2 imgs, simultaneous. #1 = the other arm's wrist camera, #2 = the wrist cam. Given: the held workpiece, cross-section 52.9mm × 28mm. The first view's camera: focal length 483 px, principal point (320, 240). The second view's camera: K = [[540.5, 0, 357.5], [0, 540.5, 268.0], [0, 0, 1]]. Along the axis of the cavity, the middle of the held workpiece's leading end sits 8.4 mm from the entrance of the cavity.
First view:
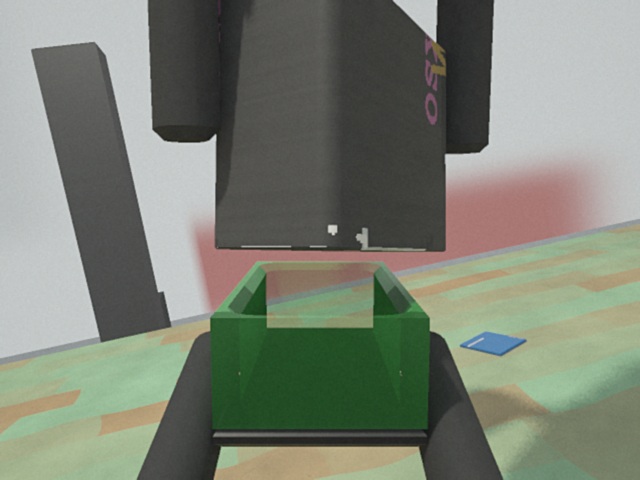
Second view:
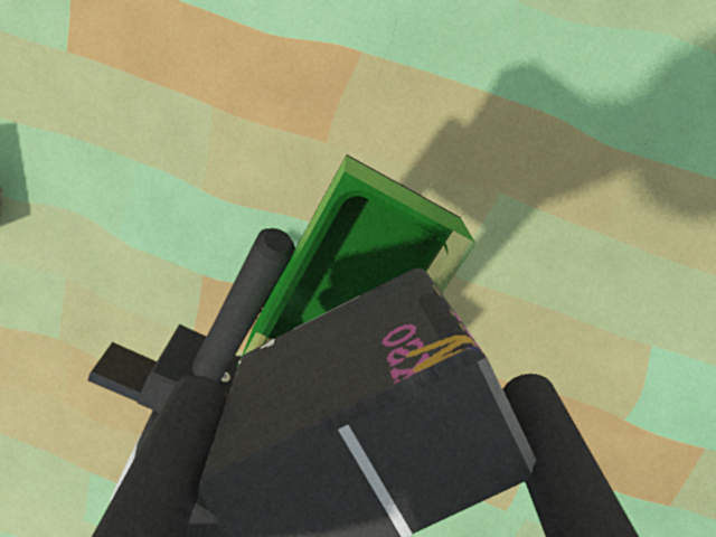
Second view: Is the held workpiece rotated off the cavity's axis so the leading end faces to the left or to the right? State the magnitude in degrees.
4° left

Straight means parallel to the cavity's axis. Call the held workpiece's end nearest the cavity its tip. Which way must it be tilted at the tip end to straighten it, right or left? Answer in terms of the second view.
right

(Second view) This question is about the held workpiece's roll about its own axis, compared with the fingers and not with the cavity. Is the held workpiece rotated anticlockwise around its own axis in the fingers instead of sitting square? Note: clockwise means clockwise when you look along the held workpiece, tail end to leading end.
Yes

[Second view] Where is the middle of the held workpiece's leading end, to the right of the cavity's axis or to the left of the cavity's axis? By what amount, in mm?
1.0 mm right

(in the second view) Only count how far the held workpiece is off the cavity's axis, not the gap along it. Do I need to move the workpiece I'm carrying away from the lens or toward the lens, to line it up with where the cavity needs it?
I need to move it toward the lens.

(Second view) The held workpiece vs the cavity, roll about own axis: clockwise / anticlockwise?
Clockwise

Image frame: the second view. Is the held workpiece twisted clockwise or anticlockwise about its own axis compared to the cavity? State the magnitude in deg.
35° clockwise

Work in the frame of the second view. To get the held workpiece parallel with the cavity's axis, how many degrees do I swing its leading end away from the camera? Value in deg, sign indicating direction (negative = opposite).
-7
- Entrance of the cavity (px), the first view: (319, 281)
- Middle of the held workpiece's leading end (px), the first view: (344, 250)
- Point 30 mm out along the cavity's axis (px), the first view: (319, 152)
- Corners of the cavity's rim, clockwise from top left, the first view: (267, 263), (372, 263), (405, 312), (234, 312)
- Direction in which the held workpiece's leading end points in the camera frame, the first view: [-0.01, 1.00, -0.03]
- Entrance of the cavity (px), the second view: (350, 308)
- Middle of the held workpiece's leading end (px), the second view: (353, 356)
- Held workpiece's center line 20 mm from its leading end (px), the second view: (358, 395)
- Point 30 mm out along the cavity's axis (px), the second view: (348, 371)
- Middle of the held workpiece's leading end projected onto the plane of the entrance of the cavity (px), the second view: (353, 340)
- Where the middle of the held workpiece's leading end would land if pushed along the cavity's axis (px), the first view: (344, 289)
